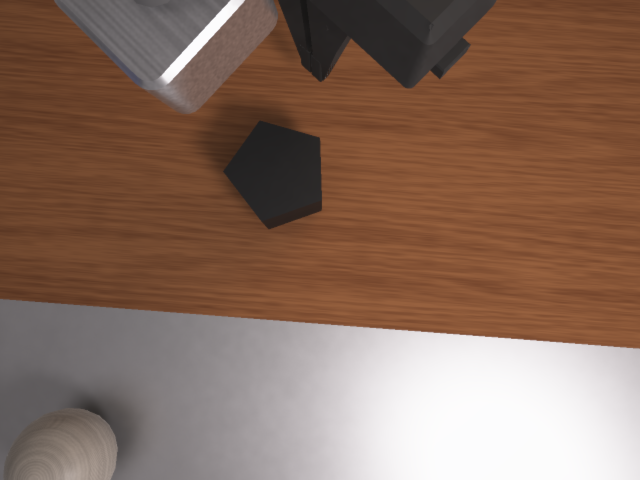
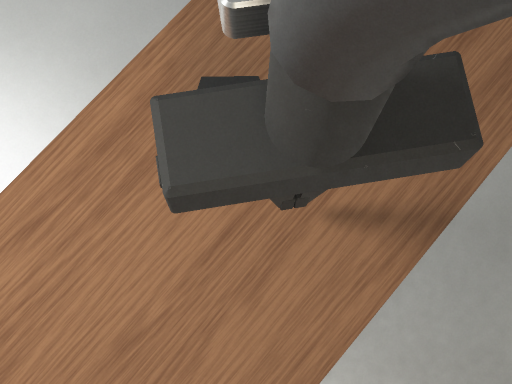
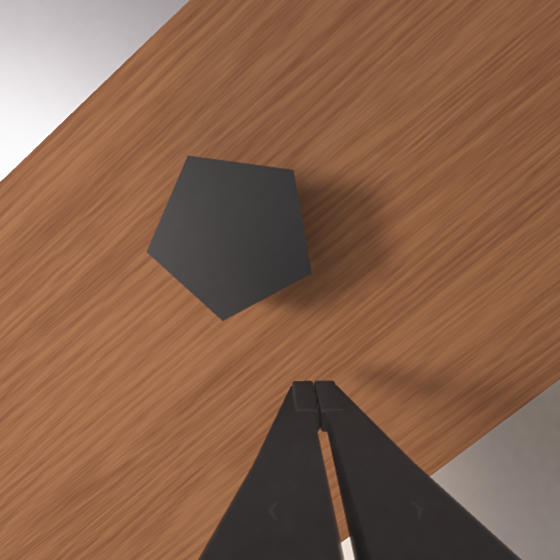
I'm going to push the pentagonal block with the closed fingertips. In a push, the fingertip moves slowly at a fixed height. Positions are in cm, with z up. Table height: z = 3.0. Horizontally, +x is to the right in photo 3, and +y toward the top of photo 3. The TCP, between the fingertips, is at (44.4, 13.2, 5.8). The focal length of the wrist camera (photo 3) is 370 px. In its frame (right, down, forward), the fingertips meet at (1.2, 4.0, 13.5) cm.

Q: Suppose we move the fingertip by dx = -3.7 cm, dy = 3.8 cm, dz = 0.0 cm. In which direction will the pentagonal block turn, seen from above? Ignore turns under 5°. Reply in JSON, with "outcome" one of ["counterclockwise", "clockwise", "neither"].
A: {"outcome": "clockwise"}
